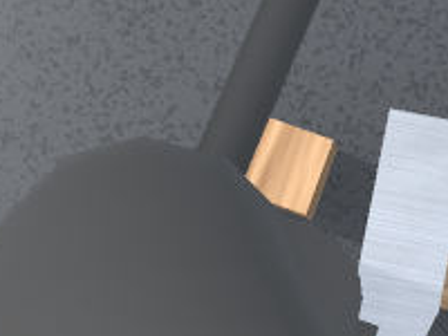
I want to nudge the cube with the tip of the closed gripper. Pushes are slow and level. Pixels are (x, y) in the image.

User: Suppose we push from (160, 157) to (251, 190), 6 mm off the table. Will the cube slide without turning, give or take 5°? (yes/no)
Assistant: no
